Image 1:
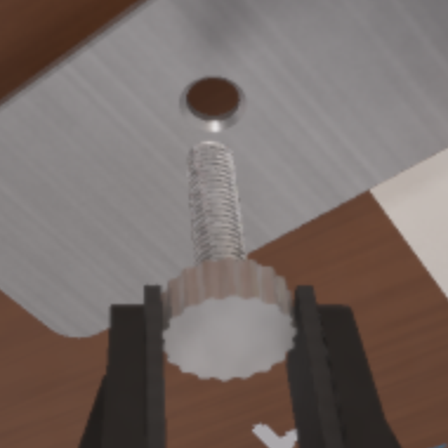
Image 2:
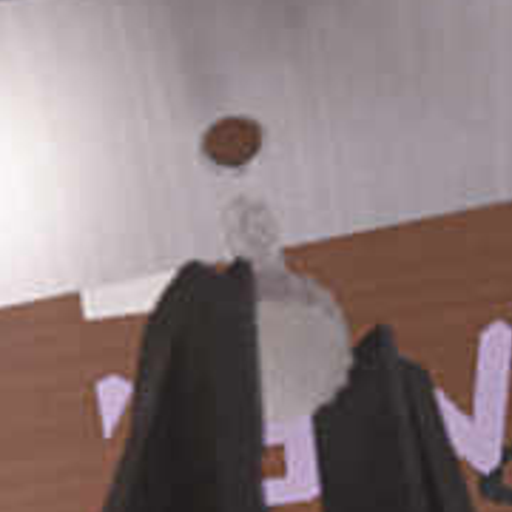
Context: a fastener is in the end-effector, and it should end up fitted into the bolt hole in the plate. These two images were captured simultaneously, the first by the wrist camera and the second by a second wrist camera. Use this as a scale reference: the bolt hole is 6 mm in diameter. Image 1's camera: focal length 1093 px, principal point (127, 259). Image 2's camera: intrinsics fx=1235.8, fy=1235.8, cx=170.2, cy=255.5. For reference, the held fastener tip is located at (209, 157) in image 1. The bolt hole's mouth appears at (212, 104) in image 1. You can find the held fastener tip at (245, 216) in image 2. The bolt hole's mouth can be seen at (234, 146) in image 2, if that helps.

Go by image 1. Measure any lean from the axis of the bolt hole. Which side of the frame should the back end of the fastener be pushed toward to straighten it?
Left
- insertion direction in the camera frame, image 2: [-0.11, -0.59, 0.80]
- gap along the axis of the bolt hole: 11 mm
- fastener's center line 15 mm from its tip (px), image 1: (220, 265)
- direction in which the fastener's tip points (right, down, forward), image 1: [-0.02, -0.74, 0.68]
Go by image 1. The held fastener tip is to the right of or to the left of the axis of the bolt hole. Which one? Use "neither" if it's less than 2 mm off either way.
neither
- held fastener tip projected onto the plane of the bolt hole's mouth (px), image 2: (229, 156)
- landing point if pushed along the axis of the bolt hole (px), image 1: (212, 94)
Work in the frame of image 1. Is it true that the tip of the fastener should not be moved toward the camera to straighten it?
Yes
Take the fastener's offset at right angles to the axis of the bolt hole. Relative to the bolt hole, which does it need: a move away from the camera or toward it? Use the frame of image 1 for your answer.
away
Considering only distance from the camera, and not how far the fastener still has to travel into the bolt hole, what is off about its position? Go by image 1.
It is too close to the camera
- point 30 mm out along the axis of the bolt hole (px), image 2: (289, 334)
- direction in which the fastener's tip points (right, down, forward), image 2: [-0.05, -0.51, 0.86]
